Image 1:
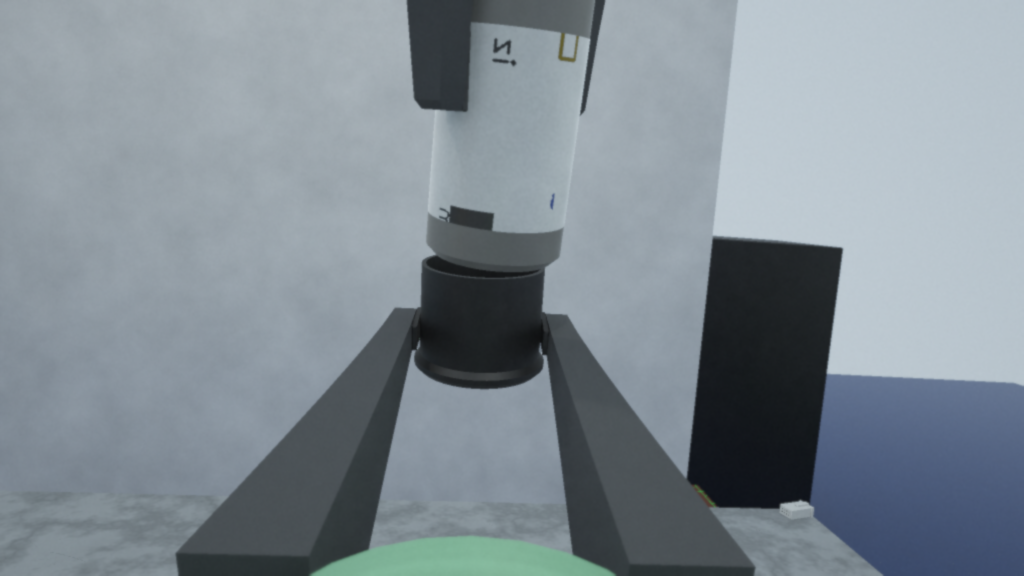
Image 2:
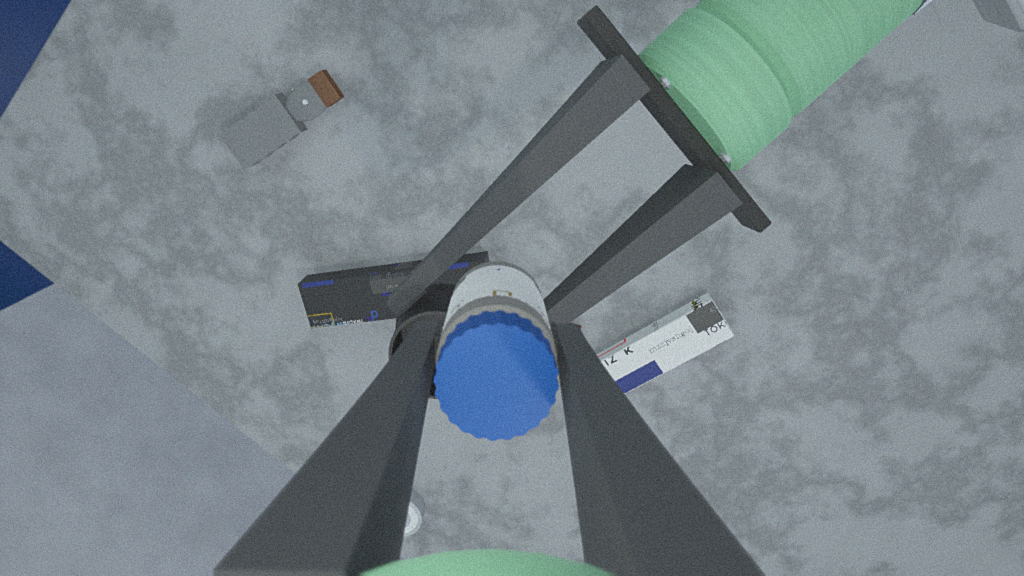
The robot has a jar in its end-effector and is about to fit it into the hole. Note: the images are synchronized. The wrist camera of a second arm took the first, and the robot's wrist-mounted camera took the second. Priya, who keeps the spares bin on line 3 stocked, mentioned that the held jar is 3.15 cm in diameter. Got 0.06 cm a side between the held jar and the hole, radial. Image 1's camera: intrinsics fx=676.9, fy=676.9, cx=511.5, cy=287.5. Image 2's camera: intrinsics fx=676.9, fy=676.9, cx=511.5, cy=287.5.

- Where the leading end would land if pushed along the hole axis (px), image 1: (490, 293)
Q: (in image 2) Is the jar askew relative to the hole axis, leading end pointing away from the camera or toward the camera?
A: Away
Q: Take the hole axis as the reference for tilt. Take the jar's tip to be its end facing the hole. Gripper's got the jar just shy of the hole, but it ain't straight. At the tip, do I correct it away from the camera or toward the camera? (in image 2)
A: Toward
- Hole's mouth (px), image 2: (436, 356)
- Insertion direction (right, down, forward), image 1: [-0.06, 0.97, 0.25]
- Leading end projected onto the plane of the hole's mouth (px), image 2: (497, 296)
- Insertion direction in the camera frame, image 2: [-0.01, -0.31, 0.95]
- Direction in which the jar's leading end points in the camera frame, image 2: [-0.02, -0.23, 0.97]
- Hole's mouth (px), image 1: (483, 264)
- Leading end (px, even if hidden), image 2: (497, 304)
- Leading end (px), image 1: (492, 254)
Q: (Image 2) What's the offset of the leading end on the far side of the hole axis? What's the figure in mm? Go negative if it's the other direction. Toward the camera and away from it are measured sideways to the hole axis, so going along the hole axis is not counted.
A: -26.4
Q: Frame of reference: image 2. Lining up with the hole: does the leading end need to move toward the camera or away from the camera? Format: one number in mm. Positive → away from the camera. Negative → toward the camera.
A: 26.4
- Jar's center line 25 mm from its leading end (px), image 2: (496, 325)
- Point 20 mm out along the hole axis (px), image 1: (486, 193)
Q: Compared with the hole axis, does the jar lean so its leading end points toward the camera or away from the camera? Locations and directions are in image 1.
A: Away
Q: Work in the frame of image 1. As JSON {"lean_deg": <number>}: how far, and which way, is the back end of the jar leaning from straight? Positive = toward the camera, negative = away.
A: {"lean_deg": 3}
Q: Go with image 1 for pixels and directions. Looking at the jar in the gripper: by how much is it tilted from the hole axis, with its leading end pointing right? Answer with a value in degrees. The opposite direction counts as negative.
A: -3
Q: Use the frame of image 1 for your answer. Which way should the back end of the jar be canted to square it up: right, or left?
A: It should be canted left.
